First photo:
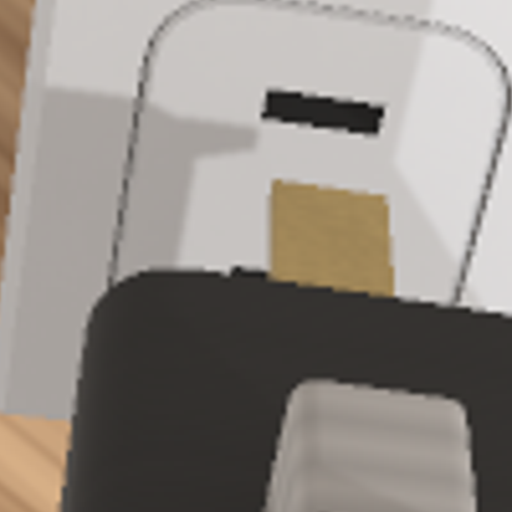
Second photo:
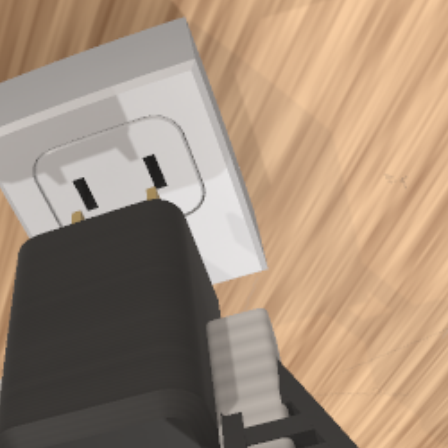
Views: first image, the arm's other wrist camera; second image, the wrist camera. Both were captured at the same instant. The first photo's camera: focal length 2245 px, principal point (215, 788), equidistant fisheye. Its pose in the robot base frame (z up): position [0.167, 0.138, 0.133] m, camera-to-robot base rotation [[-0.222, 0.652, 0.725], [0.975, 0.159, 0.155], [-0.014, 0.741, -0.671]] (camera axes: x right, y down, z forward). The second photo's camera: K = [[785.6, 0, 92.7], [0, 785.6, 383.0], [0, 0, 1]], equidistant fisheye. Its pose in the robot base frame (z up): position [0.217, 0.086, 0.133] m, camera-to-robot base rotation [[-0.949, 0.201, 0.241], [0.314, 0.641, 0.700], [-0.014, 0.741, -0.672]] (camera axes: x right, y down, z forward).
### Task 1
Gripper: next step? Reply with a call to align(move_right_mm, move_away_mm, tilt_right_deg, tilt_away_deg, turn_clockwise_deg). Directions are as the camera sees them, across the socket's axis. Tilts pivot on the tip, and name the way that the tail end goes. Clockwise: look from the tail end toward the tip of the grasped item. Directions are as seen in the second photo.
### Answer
align(0.1, -0.1, 0, 0, 0)
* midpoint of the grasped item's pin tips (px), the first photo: (306, 287)
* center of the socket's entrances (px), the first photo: (303, 202)
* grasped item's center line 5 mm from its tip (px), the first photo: (308, 339)
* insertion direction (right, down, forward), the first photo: [0.01, -0.74, 0.67]
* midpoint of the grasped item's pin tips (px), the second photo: (120, 213)
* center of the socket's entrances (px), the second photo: (120, 183)
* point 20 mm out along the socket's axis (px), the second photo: (121, 255)
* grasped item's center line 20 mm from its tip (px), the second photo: (121, 294)
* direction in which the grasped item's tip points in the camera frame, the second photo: [0.01, -0.74, 0.67]
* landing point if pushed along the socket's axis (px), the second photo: (119, 183)
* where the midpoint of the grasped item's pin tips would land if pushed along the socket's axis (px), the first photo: (304, 203)
